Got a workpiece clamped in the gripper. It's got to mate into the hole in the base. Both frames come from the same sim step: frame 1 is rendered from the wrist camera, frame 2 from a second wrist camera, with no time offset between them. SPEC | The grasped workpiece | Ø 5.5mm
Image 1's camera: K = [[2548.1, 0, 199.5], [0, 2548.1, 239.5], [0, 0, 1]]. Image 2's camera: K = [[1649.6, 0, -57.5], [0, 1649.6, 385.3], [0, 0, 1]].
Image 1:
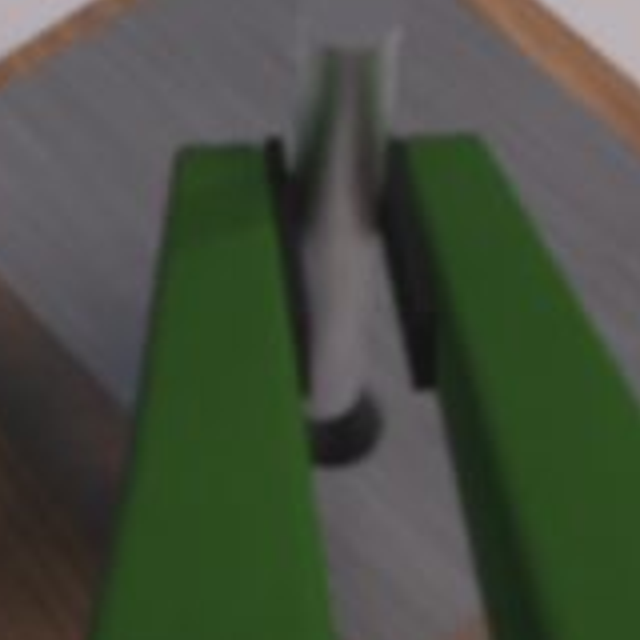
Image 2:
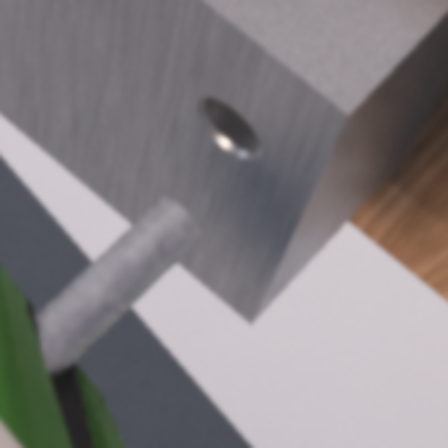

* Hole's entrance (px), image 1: (328, 420)
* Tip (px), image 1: (318, 384)
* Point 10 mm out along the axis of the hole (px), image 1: (329, 344)
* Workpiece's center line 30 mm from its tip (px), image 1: (343, 104)
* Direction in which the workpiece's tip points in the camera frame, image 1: [-0.01, 0.58, 0.82]
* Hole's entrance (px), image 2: (229, 128)
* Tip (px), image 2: (179, 219)
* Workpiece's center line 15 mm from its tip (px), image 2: (70, 324)
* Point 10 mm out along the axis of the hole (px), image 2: (162, 198)
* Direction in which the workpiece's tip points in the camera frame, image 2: [0.71, -0.67, 0.20]
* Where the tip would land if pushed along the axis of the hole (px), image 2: (258, 138)
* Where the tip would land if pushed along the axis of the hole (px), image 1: (317, 470)
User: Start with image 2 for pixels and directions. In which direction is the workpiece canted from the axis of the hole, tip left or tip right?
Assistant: Right
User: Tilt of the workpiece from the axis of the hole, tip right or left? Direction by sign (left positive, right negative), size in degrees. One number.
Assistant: -2
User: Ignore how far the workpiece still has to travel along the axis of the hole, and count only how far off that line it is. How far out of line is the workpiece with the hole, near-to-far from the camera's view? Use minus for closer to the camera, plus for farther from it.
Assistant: -3.2 mm
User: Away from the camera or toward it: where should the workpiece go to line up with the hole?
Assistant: Away from it
